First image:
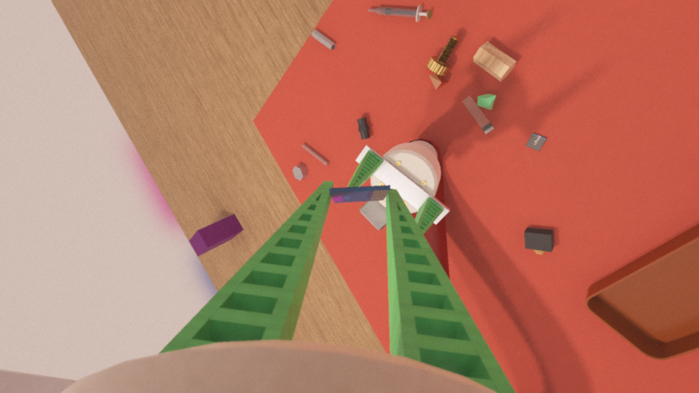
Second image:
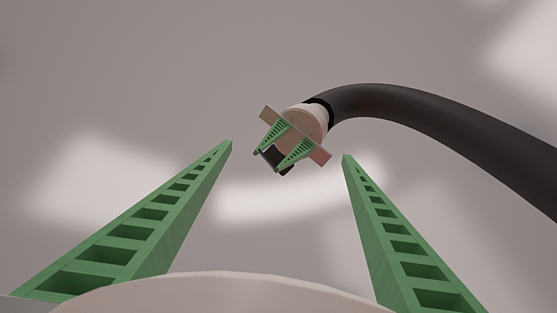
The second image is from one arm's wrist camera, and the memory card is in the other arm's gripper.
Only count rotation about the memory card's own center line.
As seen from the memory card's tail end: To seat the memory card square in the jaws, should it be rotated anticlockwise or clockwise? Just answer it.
clockwise
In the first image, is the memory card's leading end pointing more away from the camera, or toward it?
away
